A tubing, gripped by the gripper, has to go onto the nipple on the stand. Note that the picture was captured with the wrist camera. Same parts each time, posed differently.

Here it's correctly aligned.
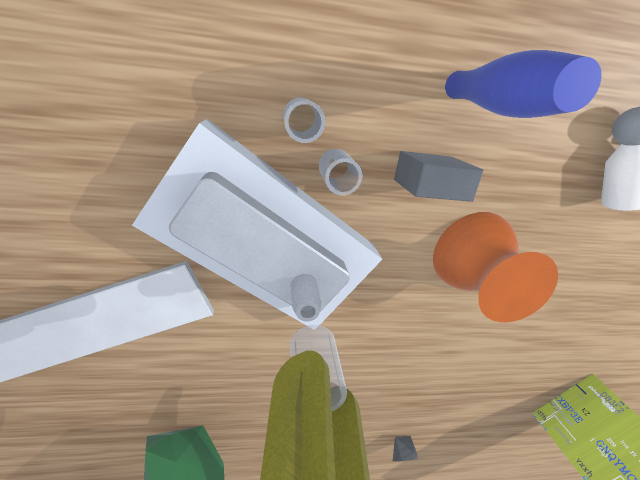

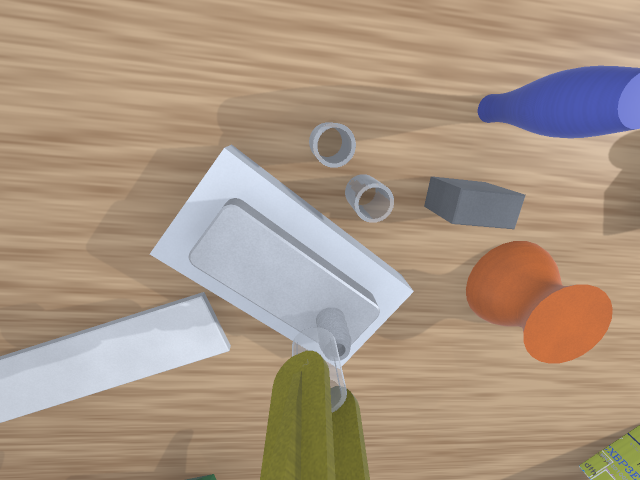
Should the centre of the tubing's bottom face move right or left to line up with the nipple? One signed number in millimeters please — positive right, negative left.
8.7

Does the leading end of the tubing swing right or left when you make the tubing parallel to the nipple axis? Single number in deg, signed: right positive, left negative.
0

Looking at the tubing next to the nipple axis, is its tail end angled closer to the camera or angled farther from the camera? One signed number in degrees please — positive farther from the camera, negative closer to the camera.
0
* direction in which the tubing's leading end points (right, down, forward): [-0.09, -0.34, 0.94]

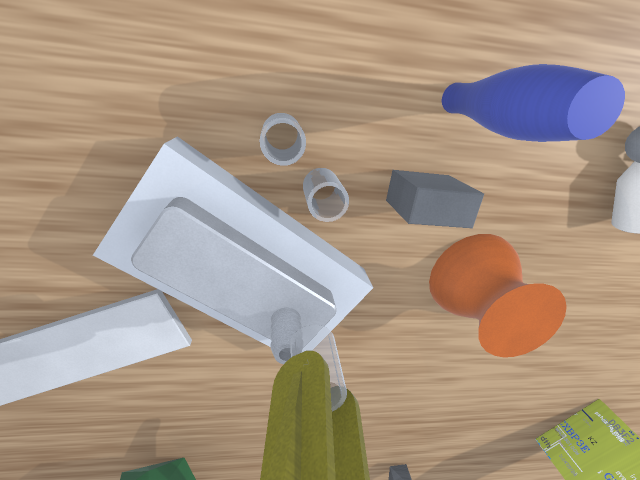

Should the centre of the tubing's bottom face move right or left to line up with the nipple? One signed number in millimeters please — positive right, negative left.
-10.3

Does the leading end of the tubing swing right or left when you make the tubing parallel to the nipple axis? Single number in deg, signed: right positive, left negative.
0

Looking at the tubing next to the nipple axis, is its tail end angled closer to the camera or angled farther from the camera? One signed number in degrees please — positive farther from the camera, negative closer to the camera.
0
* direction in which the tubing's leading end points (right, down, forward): [-0.12, -0.42, 0.90]
